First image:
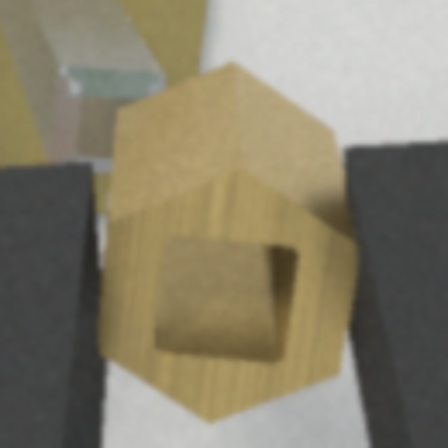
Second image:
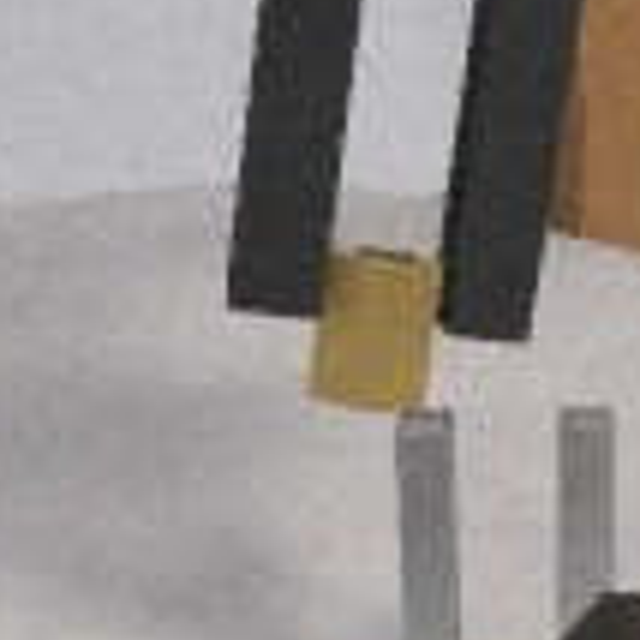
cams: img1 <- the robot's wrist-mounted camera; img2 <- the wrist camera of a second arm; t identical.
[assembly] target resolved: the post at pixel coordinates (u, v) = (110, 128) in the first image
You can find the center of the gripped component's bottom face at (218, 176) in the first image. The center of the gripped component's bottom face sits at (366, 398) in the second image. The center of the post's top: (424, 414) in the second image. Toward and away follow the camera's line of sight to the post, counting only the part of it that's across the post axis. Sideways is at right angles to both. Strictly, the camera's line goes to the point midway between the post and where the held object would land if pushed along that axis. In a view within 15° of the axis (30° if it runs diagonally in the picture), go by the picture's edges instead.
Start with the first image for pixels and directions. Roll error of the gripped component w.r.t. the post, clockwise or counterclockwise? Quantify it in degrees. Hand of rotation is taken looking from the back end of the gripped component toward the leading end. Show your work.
Across its leading end, its midline runs from (111, 165) to (325, 186)
Matched to the post, that would run from (112, 164) to (325, 187)
So it's rolled about 1° counterclockwise
Answer: 1° counterclockwise
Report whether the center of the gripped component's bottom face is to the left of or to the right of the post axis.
right
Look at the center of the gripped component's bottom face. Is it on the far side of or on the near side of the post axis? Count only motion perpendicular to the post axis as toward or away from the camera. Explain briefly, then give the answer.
The first image: leading end at (218, 176), post at (110, 128)
The second image: leading end at (366, 398), post at (424, 414)
Let g be the gap along the axis, d the offset away from the first image's camera, and s the offset to the right in the first image
s ≈ 6.2 mm
In the first image it looks 7.8 mm out along the axis: 0.34 g + 0.94 d - 0.06 s = 7.8
In the second image it looks 3.1 mm out along the axis: 0.95 g + 0.26 d - 0.16 s = 3.1
Solving: g = 2.1 mm, d = 7.9 mm
Answer: far side
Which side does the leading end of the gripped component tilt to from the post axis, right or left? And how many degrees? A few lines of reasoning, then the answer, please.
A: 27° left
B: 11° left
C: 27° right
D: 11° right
Leading end at (218, 176)
20 mm back along its center line: (224, 277)
If it were straight, that would be at (271, 261)
The difference has a component of 48.2 px left
At about 13.08 px/mm, that's 48.2 / 13.08 = 3.7 mm
Its back end leans asin(3.7 / 20) = 11° that way, so its leading end points right
Answer: D
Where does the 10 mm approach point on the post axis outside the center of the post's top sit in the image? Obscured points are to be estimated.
(128, 165)
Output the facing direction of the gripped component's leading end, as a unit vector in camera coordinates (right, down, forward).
[0.05, -0.40, 0.91]
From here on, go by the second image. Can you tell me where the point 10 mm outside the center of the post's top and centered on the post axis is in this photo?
(422, 356)
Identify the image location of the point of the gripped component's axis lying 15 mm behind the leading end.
(378, 309)
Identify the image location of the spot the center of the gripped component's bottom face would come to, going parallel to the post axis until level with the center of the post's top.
(367, 409)
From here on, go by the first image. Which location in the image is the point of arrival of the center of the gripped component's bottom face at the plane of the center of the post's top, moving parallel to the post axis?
(213, 168)
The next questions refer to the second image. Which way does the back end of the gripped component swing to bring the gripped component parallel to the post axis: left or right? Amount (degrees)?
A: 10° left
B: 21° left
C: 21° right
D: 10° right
A
